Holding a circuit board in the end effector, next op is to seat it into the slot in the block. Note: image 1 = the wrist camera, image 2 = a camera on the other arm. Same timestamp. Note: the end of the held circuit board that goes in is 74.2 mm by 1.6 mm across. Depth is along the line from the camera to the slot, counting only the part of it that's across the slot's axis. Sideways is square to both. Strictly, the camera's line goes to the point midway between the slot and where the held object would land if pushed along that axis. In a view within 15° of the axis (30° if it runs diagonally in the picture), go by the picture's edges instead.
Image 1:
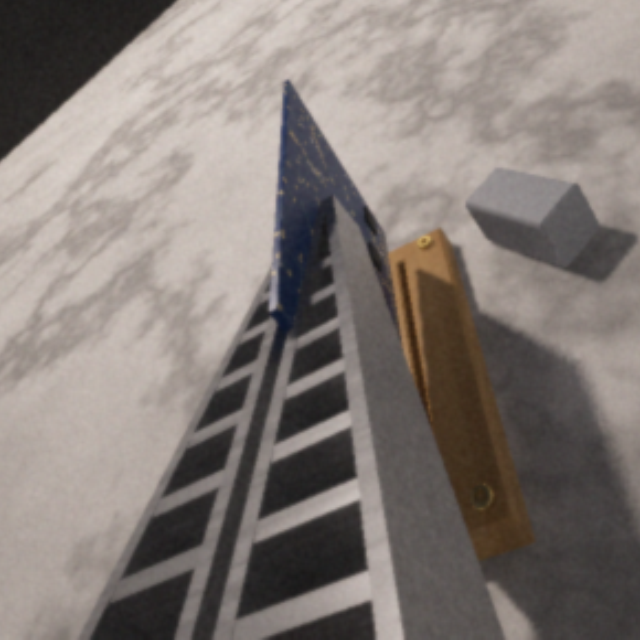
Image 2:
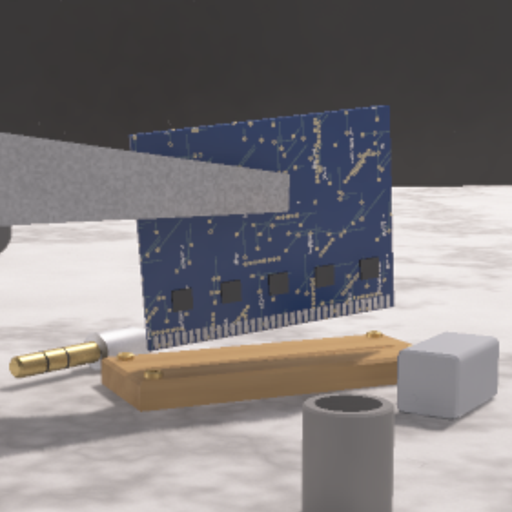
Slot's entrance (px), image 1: [415, 358]
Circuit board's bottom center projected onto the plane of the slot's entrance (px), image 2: [275, 356]
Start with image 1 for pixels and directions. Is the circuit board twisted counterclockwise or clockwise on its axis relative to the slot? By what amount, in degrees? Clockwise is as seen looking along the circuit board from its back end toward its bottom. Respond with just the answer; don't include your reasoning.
1° clockwise
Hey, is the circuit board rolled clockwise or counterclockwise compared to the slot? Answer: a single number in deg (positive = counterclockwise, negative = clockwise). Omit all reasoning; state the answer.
-1
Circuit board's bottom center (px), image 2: [275, 327]
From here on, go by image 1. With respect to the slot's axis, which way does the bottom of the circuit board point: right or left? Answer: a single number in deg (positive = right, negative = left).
-3
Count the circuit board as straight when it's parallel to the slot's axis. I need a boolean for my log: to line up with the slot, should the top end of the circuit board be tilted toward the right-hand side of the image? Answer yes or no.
no
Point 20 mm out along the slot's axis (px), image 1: [374, 305]
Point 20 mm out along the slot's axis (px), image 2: [275, 286]
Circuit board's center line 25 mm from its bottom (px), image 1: [353, 271]
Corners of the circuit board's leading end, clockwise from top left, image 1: [380, 238], [385, 236], [425, 484], [417, 486]
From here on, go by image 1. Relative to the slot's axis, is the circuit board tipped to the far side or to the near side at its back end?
Near side
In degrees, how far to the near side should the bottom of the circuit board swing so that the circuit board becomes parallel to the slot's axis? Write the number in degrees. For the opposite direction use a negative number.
7
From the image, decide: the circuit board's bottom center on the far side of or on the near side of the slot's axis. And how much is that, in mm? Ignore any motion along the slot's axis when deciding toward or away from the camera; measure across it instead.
0.1 mm to the far side
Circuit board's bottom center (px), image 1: [398, 337]
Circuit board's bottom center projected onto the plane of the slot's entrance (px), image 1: [415, 358]
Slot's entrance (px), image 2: [275, 356]
